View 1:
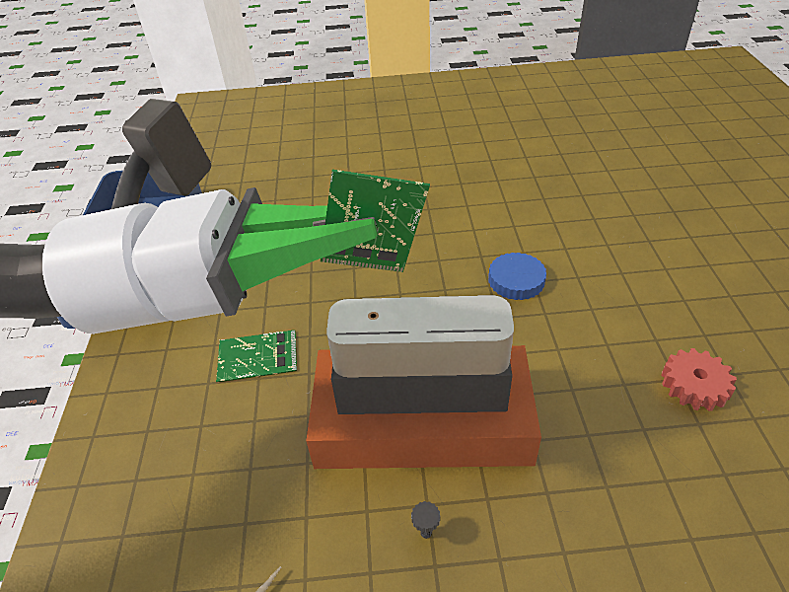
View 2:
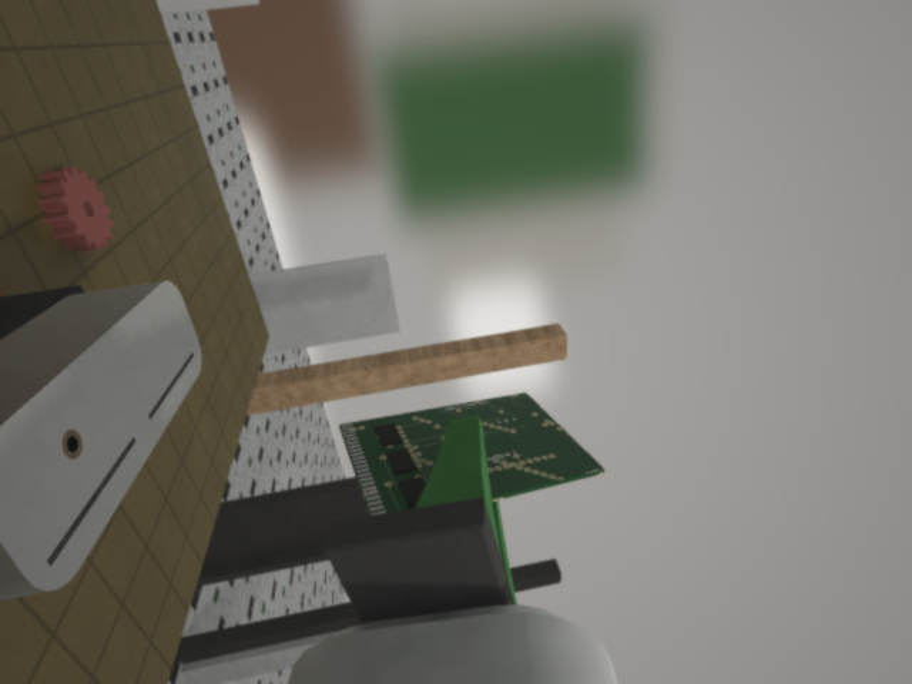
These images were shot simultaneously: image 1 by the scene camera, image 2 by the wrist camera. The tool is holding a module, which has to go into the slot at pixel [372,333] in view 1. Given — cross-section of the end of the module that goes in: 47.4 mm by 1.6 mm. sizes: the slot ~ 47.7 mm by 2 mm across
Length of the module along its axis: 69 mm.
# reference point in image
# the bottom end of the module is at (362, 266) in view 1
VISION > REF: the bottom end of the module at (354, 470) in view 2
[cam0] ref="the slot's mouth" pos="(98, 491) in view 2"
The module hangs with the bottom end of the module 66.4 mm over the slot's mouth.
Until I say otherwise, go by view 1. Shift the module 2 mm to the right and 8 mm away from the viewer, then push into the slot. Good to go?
No. Tilt the module's back end 12° to the left and 11° away from the viewer, pivoting on its leading end. Then make that move, and guide it straight in.
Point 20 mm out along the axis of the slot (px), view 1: (369, 312)
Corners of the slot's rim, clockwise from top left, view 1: (336, 332), (408, 331), (408, 333), (335, 335)
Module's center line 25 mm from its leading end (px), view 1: (368, 237)
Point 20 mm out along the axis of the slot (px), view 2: (175, 477)
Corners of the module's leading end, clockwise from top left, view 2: (339, 425), (373, 525), (373, 530), (339, 429)
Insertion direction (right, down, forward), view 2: [-0.98, 0.17, -0.09]
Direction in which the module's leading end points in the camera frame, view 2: [-0.93, 0.12, -0.36]
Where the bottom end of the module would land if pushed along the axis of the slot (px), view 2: (110, 516)
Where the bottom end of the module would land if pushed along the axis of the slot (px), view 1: (370, 343)

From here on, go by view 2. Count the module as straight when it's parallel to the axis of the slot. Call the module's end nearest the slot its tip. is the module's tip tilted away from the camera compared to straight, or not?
no

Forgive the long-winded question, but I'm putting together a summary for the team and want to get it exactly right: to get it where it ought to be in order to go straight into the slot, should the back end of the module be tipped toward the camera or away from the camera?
Toward
